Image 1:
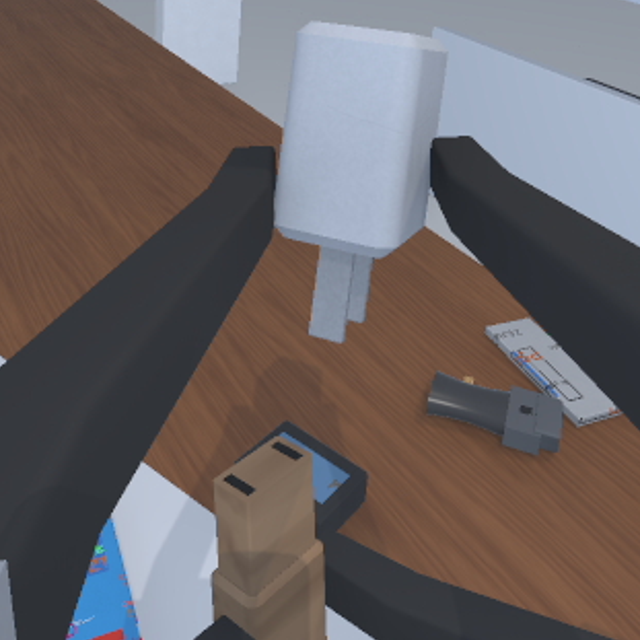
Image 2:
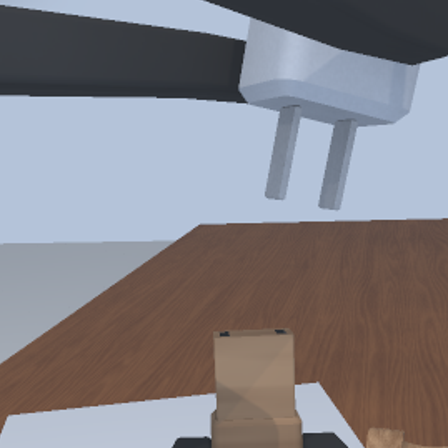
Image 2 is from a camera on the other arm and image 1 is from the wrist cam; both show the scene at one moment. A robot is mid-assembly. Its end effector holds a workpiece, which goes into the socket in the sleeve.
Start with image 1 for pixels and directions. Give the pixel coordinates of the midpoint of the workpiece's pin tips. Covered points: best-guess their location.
(337, 328)
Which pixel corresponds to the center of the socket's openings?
(263, 467)
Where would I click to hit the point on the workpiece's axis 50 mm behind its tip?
(373, 62)
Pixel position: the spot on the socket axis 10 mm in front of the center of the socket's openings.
(261, 418)
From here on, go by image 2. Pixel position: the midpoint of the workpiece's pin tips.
(301, 204)
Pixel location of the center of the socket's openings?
(252, 332)
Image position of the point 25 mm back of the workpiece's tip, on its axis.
(327, 74)
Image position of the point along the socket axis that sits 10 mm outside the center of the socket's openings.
(251, 288)
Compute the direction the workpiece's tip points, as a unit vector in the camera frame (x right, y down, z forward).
[-0.17, 0.96, 0.22]
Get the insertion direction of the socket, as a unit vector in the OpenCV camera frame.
[0.04, 0.98, 0.18]
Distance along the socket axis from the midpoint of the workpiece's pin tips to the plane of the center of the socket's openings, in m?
0.0275 m
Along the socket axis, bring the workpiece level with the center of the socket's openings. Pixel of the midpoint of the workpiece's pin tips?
(304, 338)
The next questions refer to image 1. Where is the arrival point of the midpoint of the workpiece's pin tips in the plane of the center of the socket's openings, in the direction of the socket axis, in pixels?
(341, 464)
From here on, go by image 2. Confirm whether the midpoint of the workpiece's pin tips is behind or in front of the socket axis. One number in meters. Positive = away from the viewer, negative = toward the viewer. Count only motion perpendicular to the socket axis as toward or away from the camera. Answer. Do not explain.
-0.0099
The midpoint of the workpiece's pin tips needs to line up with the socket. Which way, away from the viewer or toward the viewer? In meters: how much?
away, 0.0099 m
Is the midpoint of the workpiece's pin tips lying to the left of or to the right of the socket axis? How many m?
right, 0.0112 m
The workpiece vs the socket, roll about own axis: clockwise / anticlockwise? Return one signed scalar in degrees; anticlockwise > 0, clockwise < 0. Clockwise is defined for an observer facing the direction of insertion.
21
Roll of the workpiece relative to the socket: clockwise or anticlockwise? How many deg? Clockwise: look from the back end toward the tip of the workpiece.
anticlockwise, 21 degrees
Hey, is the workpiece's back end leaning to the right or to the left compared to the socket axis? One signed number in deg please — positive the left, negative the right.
-12
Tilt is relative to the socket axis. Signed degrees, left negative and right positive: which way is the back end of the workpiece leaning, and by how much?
+12°
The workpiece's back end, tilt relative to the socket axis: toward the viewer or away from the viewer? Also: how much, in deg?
toward, 1 degree
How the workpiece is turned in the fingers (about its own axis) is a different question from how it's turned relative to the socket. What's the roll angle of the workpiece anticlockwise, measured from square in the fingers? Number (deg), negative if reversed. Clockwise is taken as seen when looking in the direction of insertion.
-20
